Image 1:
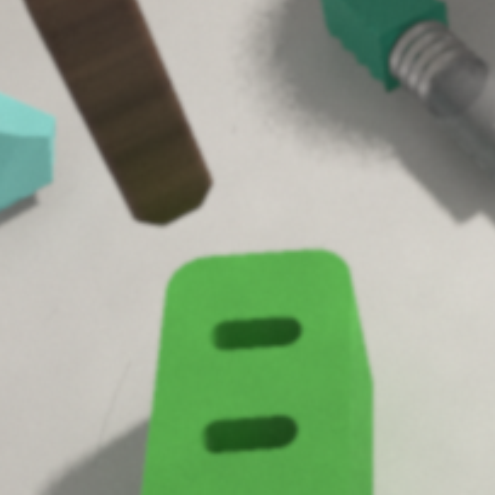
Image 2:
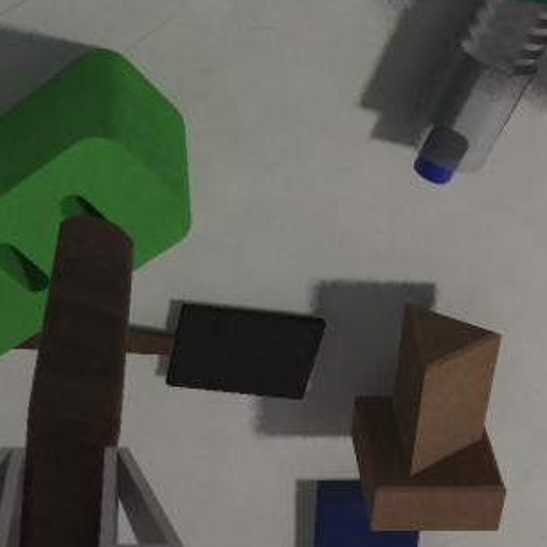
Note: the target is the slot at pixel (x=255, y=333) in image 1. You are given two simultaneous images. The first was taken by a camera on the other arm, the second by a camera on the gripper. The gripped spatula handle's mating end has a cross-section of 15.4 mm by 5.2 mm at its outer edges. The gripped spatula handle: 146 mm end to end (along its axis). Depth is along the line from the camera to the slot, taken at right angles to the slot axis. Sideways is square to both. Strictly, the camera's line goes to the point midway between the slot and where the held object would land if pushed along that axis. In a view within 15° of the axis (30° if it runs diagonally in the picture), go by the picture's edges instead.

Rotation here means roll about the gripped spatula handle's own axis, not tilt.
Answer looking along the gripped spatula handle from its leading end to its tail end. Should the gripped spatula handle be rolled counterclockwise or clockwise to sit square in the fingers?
Clockwise
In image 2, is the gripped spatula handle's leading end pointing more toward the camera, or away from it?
Away
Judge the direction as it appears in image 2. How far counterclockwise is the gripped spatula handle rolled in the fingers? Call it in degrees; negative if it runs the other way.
-22
